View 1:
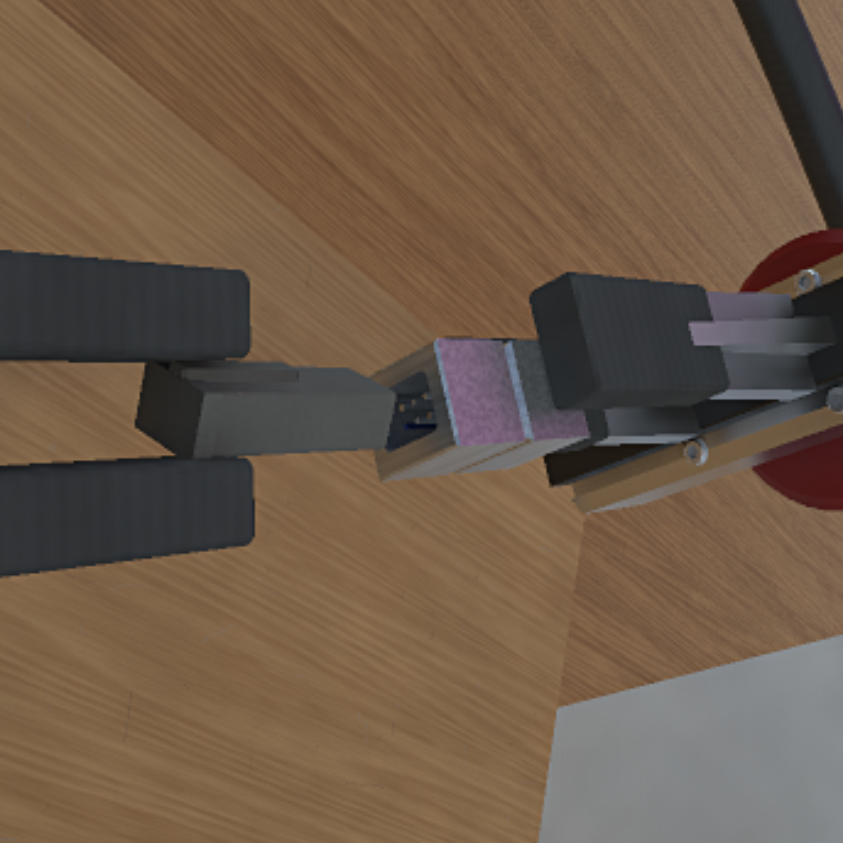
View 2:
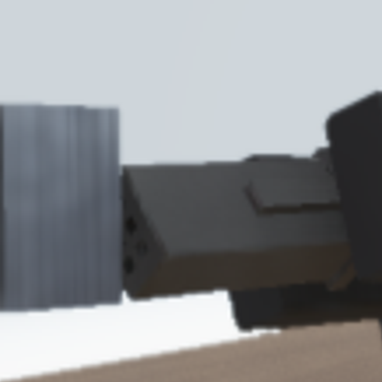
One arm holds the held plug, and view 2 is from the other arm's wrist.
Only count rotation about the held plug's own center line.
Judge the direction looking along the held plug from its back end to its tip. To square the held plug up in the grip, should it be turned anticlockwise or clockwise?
Anticlockwise
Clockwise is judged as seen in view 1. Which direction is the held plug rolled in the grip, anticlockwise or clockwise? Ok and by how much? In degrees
20° clockwise
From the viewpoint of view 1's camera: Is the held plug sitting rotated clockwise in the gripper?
Yes
